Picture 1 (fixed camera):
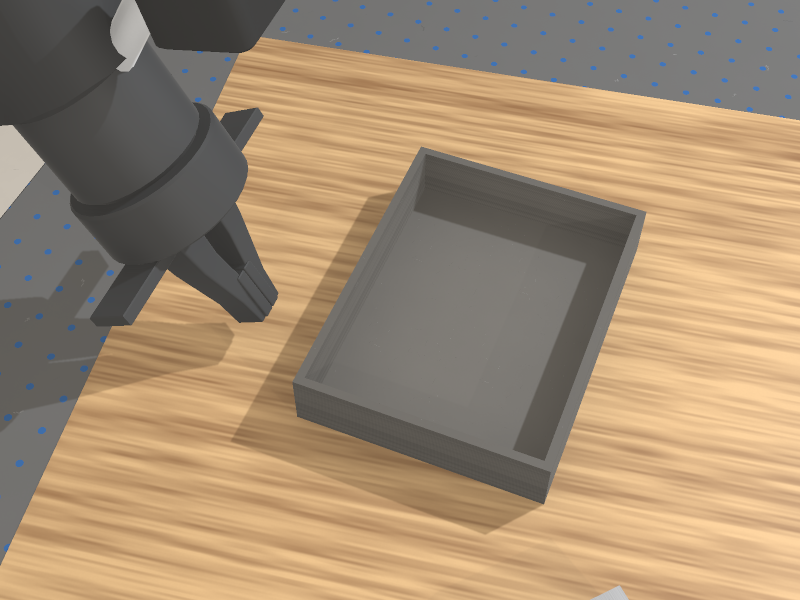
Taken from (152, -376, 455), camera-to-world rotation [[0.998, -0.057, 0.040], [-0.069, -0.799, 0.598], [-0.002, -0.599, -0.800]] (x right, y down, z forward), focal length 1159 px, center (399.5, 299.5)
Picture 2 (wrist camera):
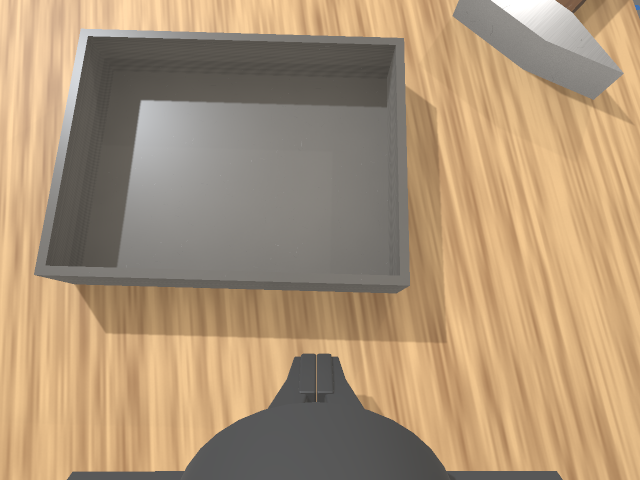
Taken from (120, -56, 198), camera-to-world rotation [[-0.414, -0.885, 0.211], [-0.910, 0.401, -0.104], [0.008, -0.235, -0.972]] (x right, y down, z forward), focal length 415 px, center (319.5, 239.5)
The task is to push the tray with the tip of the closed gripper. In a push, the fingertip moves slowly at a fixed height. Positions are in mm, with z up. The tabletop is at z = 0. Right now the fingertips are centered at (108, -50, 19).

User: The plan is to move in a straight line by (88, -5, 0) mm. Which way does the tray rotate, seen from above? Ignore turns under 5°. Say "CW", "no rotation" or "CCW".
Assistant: no rotation

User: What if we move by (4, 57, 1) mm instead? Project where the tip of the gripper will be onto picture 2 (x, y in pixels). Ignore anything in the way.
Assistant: (182, 424)

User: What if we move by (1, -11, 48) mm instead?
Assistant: (347, 368)

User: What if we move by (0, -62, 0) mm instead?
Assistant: (448, 309)

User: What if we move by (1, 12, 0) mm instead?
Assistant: (289, 382)

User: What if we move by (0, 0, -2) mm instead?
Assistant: (316, 372)

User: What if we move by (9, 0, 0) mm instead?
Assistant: (307, 352)
